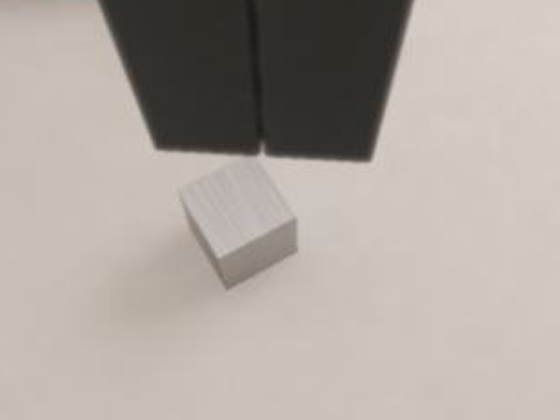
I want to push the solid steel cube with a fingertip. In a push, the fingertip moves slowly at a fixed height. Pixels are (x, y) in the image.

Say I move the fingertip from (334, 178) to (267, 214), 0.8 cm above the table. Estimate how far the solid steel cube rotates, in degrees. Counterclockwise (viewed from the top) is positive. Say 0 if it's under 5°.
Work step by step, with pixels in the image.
In the image, it goes mostly left.
The center of mass is at (239, 222). Projected to the push's height, it's at (241, 228).
The push's line passes through the center of mass.
Pushing left, through the center of mass, slides it with almost no turn.
Answer: 0
